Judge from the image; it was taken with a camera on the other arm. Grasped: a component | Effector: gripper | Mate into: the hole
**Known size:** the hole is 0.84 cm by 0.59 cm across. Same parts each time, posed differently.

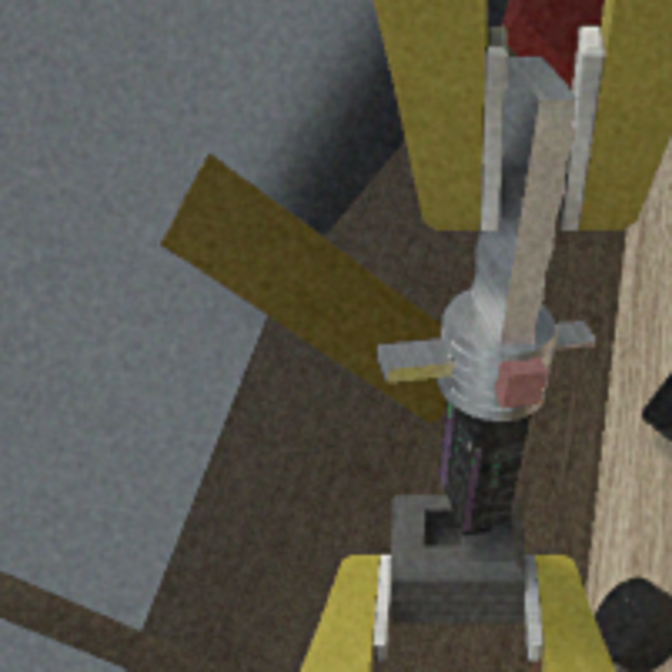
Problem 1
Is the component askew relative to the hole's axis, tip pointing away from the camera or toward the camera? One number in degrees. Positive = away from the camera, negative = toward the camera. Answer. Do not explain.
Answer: -3
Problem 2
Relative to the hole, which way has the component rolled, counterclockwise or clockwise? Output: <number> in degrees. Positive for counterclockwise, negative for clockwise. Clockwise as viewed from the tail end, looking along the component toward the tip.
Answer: 17

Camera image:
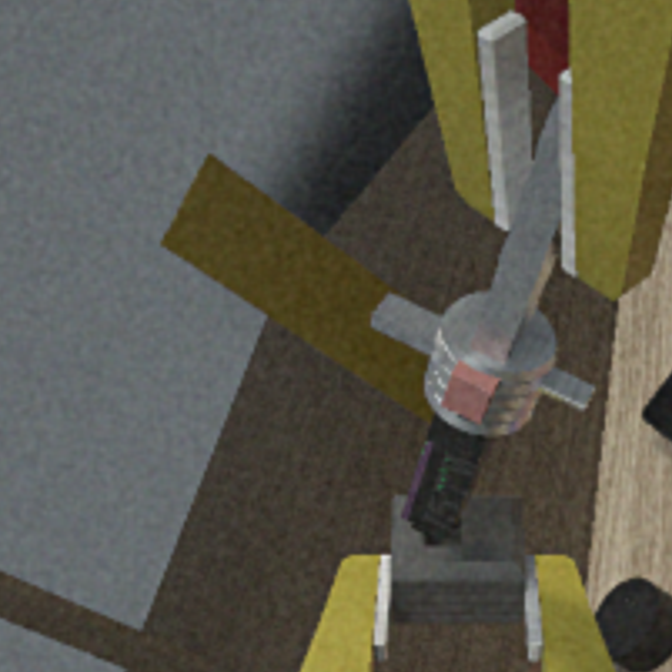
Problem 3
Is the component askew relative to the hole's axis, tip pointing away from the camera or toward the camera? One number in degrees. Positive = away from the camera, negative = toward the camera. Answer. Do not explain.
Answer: 1
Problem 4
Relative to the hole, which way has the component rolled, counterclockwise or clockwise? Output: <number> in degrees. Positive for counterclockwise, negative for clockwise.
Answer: -22

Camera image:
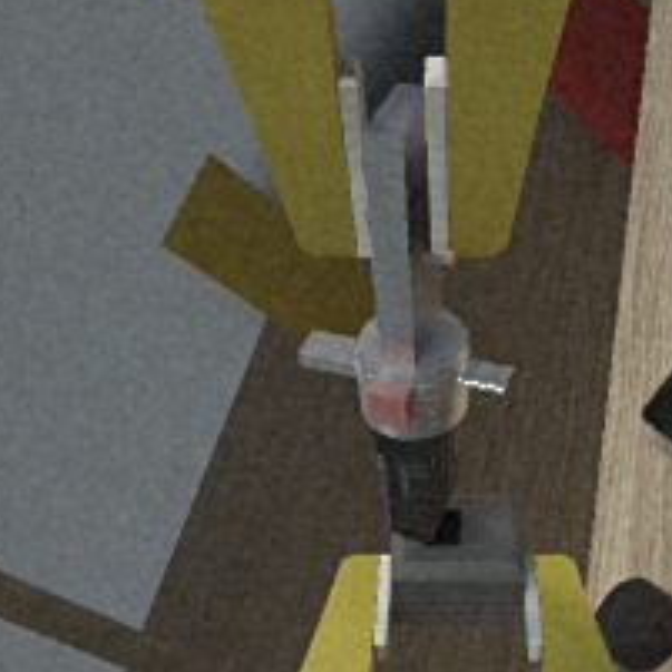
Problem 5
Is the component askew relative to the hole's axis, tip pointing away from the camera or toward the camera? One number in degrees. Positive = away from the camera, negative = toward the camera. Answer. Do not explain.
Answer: 0
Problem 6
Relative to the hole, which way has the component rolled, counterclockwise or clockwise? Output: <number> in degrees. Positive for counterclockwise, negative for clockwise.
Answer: -17

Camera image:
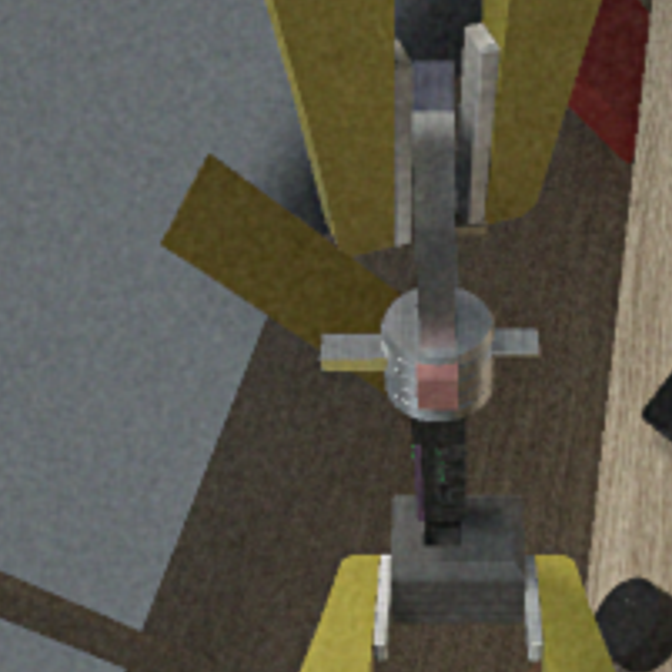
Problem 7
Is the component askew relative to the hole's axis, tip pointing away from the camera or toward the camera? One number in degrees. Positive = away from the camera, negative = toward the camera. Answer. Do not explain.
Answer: 0
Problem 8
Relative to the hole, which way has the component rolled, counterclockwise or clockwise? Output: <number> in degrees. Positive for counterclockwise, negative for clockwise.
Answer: 0
